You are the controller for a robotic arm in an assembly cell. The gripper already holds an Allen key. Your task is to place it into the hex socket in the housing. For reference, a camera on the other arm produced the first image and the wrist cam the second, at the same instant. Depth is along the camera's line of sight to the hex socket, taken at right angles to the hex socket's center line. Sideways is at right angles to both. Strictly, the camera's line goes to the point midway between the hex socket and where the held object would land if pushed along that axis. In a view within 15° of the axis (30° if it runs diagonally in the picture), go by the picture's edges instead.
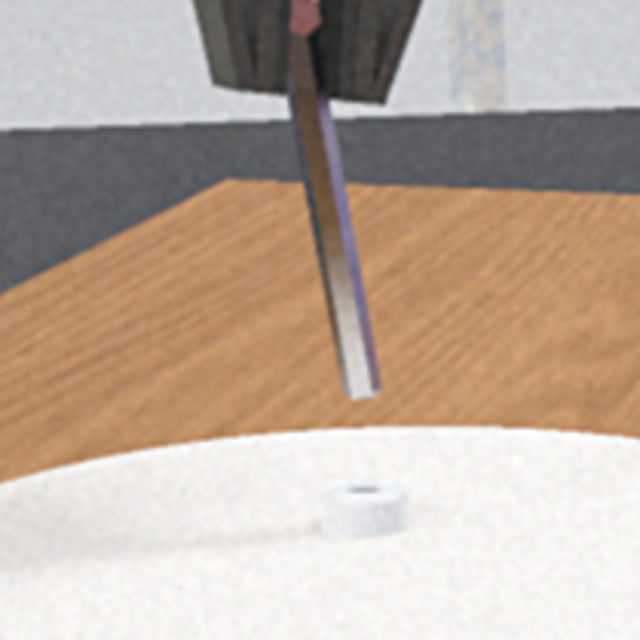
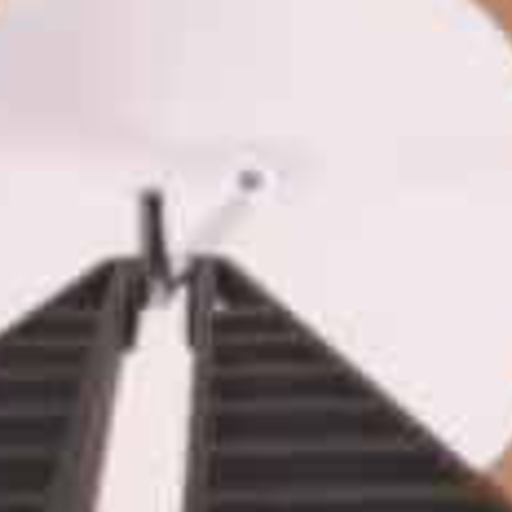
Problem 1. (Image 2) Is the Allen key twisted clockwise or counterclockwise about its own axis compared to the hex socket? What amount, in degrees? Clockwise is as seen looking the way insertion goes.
Hard to tell from this view: probably between 20° clockwise and 22° counterclockwise. A closer look or another angle would help.
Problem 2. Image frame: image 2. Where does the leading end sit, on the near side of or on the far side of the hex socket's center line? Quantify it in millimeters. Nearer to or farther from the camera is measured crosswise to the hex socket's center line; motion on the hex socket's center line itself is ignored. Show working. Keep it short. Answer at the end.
Image 2: leading end at [240, 205], hex socket at [249, 180]
Image 1: leading end at [363, 393], hex socket at [363, 487]
Let g be the gap along the axis, d the offset away from image 2's camera, and s the offset to the right in image 2
s ≈ 0.5 mm
In image 2 it looks 3.9 mm out along the axis: 0.3 g + 0.95 d = 3.9
In image 1 it looks 9.5 mm out along the axis: 0.96 g - 0.27 d = 9.5
Solving: g = 10.1 mm, d = 0.9 mm
Answer: far side, 0.9 mm
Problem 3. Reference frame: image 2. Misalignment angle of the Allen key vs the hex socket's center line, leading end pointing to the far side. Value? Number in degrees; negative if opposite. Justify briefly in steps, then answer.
Leading end at [240, 205]
30 mm back along its center line: [175, 271]
If it were straight, that would be at [207, 272]
The difference has a component of 13.6 px to the far side
At about 7.25 px/mm, that's 13.6 / 7.25 = 1.9 mm
Its back end leans asin(1.9 / 30) = 4° that way, so its leading end points to the near side
Answer: -4
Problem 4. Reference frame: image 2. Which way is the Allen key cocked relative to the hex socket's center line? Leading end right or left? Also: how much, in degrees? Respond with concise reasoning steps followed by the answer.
Leading end at [240, 205]
30 mm back along its center line: [175, 271]
If it were straight, that would be at [207, 272]
The difference has a component of 29.0 px left
At about 7.87 px/mm, that's 29.0 / 7.87 = 3.7 mm
Its back end leans asin(3.7 / 30) = 7° that way, so its leading end points right
Answer: right, 7°
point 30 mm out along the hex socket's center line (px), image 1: [346, 193]
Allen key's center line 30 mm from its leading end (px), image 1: [307, 93]
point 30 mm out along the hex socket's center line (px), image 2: [219, 240]
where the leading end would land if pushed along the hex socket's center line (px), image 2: [249, 187]
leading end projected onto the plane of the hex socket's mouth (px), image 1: [369, 490]
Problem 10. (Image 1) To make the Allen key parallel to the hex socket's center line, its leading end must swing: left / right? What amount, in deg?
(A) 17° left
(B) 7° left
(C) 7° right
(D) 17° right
B
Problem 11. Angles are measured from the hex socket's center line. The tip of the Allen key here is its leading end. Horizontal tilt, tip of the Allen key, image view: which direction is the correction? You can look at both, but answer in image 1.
Left
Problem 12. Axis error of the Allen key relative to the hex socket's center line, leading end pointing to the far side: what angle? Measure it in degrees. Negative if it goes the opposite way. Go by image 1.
4
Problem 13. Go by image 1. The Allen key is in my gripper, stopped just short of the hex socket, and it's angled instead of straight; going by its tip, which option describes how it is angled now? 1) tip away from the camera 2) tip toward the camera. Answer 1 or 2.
1
